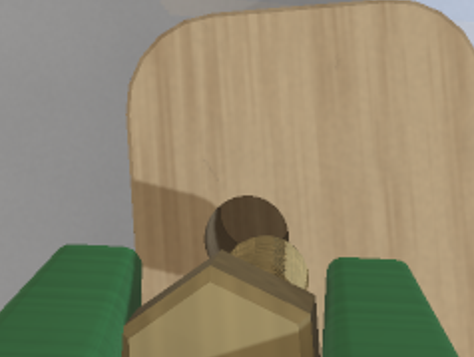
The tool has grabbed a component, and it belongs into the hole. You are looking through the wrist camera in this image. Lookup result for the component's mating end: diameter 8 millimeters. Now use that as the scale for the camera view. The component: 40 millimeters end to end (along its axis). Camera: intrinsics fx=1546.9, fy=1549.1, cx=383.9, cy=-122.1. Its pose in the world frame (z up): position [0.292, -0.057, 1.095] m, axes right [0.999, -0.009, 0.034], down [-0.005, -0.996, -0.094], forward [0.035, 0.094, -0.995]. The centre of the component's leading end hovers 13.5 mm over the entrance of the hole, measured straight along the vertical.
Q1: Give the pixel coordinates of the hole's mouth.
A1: (246, 238)

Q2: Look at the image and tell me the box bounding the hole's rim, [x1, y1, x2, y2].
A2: [204, 195, 288, 281]

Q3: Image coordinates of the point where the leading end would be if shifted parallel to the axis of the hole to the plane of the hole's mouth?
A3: (271, 256)

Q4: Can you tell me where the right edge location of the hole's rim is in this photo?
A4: (288, 238)

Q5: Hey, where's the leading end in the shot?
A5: (265, 278)

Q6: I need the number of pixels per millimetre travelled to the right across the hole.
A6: 10.2

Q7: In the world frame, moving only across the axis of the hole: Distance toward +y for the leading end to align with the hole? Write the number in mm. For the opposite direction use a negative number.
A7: 2

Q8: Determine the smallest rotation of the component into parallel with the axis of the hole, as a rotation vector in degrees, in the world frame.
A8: [0, 2, 0]

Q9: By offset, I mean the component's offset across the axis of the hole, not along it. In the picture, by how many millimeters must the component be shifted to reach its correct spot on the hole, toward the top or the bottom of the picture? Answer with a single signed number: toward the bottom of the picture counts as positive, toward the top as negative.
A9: -2 mm

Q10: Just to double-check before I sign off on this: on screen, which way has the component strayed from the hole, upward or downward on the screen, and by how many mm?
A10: Downward, 2 mm

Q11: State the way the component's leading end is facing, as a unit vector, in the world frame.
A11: [0.04, 0.00, -1.00]

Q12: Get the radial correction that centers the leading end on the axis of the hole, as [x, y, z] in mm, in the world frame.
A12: [-2.4, 1.8, 0.0]
